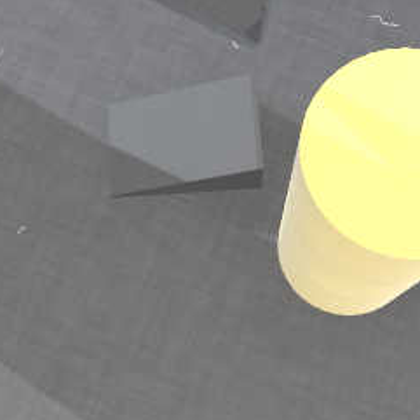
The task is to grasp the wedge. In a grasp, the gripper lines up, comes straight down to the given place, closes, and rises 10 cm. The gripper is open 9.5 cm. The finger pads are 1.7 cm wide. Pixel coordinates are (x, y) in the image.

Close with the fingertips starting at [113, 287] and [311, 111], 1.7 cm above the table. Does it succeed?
No.
